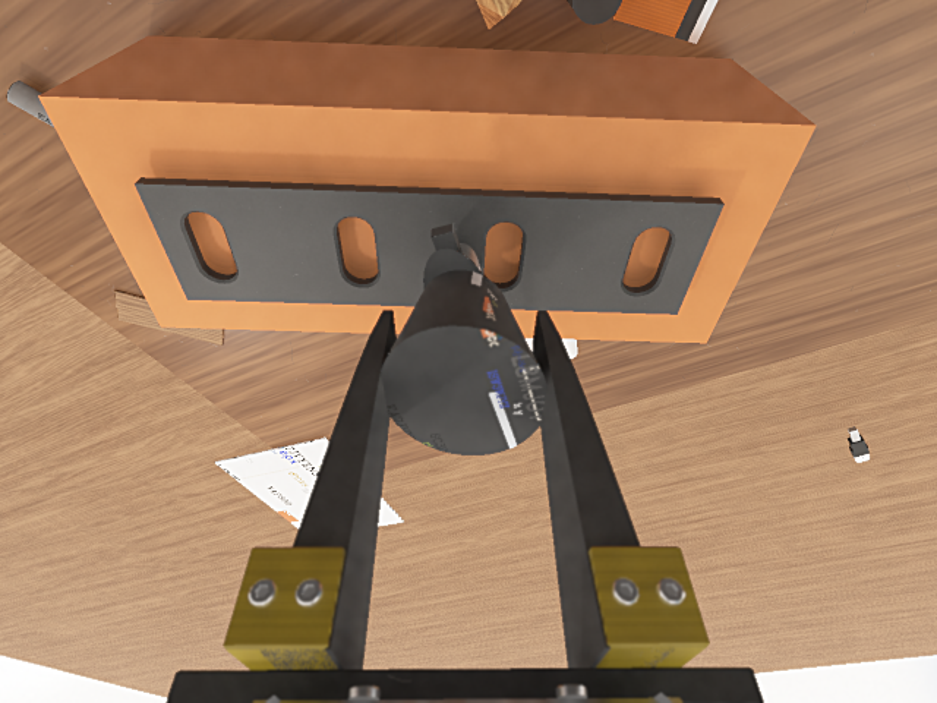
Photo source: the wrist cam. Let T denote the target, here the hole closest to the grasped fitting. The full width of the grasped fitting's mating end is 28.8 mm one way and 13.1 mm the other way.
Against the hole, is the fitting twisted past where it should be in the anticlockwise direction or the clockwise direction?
anticlockwise

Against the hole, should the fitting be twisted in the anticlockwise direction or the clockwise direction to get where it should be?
clockwise

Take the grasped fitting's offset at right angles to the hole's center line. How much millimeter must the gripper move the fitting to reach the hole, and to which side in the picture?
14.3 mm to the right

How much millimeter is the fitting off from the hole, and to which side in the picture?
14.3 mm to the left

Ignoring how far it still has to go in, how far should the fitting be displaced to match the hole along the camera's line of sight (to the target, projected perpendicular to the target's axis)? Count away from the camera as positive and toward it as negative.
-2.1 mm

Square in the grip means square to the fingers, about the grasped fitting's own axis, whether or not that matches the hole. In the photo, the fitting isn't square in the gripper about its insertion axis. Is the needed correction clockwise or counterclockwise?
Clockwise

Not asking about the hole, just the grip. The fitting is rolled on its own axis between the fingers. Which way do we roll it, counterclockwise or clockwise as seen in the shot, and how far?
Clockwise, 16°
